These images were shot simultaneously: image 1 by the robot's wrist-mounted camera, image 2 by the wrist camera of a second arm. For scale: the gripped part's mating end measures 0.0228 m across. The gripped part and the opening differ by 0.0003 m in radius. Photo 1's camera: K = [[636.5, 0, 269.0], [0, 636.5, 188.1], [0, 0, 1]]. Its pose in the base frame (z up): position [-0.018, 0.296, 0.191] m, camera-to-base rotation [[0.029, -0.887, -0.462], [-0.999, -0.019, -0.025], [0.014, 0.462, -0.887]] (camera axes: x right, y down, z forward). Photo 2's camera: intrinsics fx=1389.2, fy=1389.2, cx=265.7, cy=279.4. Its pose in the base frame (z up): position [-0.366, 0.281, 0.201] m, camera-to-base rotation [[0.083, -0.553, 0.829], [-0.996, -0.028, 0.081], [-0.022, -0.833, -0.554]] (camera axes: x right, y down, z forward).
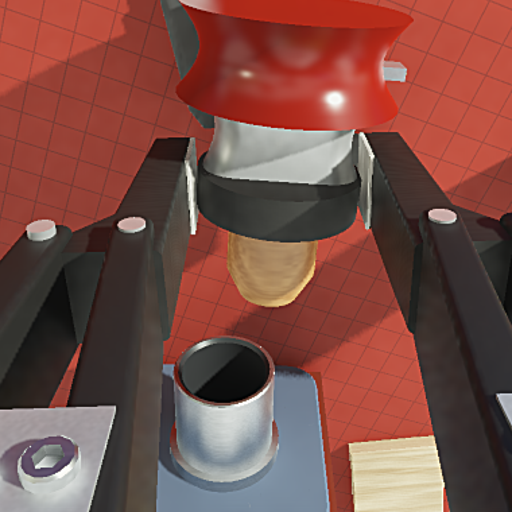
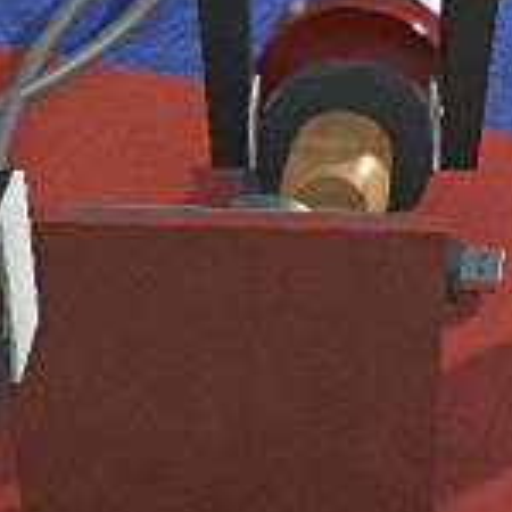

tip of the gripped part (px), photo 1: [268, 290]
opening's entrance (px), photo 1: [224, 368]
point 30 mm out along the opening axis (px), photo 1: [223, 279]
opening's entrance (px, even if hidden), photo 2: [264, 256]
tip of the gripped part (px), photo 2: [330, 209]
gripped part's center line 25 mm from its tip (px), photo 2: [341, 159]
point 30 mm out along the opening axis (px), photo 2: [276, 179]
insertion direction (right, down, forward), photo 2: [-0.08, 0.55, -0.83]
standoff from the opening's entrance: 24 mm
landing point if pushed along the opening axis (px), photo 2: [324, 273]
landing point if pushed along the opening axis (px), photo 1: [265, 359]
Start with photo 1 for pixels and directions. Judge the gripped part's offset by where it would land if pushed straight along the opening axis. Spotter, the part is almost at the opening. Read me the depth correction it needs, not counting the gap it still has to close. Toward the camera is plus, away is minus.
+3 mm
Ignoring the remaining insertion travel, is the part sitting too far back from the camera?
Yes.
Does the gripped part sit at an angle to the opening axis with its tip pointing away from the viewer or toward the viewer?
toward
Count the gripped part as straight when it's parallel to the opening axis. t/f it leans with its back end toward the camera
false
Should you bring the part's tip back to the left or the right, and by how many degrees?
The right, 3°
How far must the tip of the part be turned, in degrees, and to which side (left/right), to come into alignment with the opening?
3 degrees, right
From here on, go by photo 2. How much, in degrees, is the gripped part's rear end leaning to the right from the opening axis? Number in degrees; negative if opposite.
+4
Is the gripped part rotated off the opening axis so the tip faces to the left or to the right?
left
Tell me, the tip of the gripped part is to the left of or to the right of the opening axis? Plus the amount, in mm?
right, 12 mm
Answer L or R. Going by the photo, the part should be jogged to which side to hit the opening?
L
